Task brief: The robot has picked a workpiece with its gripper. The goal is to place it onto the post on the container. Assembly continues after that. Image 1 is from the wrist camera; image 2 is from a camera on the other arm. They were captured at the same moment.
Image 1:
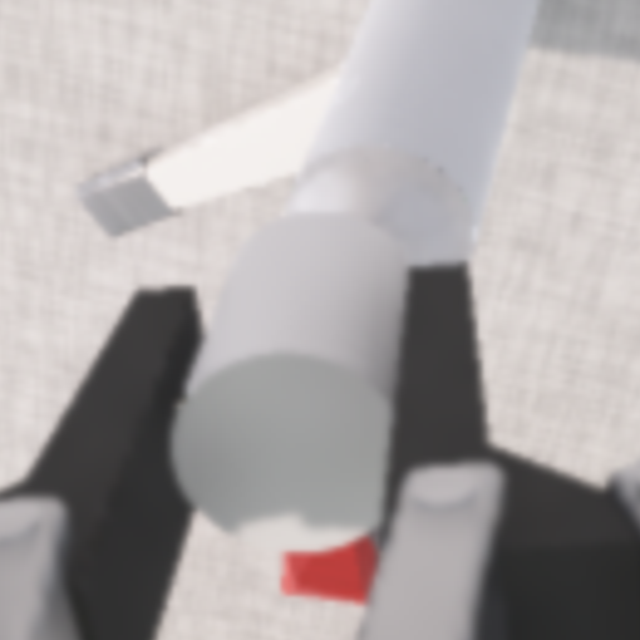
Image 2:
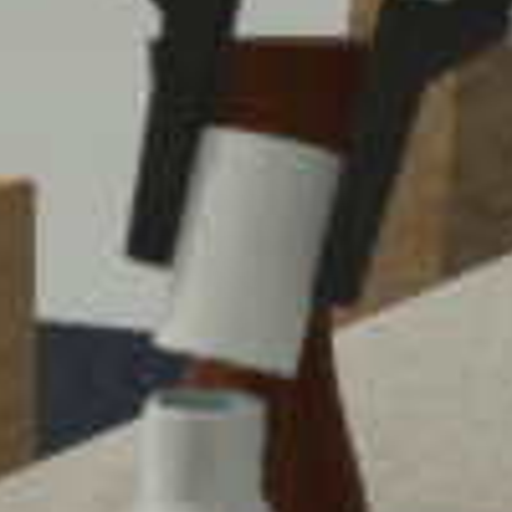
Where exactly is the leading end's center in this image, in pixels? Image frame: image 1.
(323, 299)
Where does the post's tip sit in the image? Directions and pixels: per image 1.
(339, 350)
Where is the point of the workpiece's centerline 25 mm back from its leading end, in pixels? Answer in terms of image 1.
(296, 426)
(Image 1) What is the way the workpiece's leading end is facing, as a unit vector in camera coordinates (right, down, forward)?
[0.00, -0.47, 0.88]
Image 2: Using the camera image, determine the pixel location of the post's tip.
(205, 401)
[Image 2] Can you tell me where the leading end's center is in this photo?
(223, 361)
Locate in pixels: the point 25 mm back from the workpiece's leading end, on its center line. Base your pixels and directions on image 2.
(265, 181)
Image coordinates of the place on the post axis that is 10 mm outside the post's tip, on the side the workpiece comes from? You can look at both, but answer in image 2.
(207, 327)
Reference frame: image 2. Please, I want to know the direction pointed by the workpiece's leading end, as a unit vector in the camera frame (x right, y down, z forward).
[-0.22, 0.96, 0.17]
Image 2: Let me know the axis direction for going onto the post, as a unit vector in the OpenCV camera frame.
[0.00, 0.94, 0.34]
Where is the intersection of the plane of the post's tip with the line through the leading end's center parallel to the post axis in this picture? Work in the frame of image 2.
(222, 385)
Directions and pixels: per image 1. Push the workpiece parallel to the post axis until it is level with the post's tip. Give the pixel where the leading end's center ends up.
(331, 278)
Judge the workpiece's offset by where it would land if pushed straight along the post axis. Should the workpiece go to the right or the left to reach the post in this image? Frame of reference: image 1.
The right
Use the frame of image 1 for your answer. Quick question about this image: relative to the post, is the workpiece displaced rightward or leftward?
It's displaced leftward.
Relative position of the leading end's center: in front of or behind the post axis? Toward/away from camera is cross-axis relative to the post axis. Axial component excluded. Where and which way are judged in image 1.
In front
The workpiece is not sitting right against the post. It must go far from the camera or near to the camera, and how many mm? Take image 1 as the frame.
Far from the camera, by 9.5 mm.
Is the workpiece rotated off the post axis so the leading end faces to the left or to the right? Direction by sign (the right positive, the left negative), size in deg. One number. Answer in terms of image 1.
-4
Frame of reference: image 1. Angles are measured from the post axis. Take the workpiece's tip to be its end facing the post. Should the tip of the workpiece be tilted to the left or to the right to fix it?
The tip should be tilted to the right.
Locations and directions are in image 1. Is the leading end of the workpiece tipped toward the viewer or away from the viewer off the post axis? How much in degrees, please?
Away, 16°
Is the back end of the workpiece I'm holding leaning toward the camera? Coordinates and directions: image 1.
Yes.
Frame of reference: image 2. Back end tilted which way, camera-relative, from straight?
Away from the camera.
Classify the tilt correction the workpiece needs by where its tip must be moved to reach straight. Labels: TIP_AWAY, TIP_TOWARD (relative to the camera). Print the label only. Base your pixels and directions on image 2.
TIP_AWAY
